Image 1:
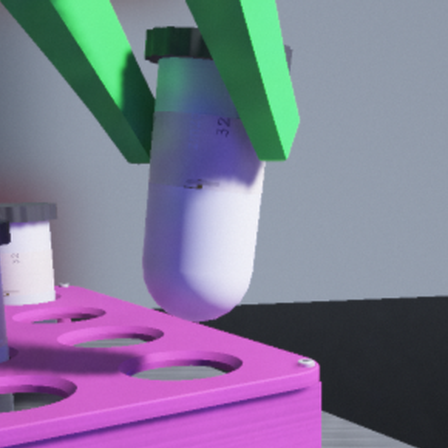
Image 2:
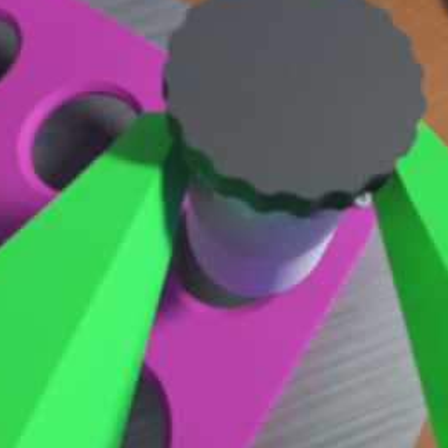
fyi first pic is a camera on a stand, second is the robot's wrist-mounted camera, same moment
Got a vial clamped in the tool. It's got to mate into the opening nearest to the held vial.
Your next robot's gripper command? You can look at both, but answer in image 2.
Swing the vial's upper end 7° to the left and 4° toward the bottom of the picture, pivoting on its tip. Move the vial 5.6 mm to the left and 3.7 mm toward the top of the picture. Then guide it straight in.

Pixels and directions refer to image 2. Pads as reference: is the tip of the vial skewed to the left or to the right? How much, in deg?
Left, 7°
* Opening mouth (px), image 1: [180, 364]
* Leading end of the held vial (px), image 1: [192, 319]
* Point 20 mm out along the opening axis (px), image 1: [177, 284]
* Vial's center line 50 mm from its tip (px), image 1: [213, 99]
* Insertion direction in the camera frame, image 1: [0.02, 0.97, 0.25]
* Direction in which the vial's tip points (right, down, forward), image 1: [-0.11, 0.97, 0.24]
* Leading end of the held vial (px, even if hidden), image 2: [252, 242]
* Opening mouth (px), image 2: [228, 240]
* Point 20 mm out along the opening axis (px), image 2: [222, 211]
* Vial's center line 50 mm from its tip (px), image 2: [284, 119]
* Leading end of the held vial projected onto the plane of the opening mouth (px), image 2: [254, 258]
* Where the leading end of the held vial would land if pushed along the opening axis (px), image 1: [194, 369]

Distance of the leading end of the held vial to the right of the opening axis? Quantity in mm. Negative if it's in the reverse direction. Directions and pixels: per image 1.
3.2

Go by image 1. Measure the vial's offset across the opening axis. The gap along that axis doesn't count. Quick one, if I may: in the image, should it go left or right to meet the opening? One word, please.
left
